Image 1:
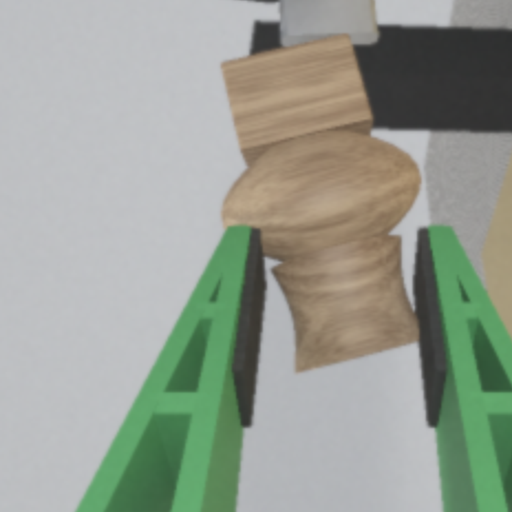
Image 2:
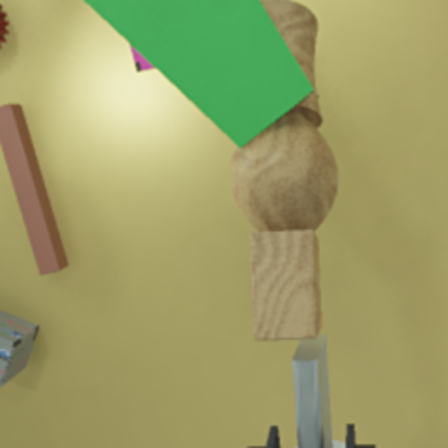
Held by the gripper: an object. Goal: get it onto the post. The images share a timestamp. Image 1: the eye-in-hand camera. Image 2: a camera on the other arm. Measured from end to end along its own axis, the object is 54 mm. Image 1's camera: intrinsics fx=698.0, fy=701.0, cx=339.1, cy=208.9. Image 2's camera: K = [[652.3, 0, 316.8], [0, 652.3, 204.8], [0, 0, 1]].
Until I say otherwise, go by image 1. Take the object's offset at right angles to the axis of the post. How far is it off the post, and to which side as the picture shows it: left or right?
8 mm to the left
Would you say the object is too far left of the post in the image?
Yes
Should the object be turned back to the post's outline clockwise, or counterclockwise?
clockwise
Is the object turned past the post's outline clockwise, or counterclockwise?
counterclockwise
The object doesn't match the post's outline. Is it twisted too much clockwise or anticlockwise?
anticlockwise
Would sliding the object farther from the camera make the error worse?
No
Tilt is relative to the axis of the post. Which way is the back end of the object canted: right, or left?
It's canted right.
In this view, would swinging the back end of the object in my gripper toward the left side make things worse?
No
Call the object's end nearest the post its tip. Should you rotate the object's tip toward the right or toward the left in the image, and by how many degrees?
Toward the right, 9.6°
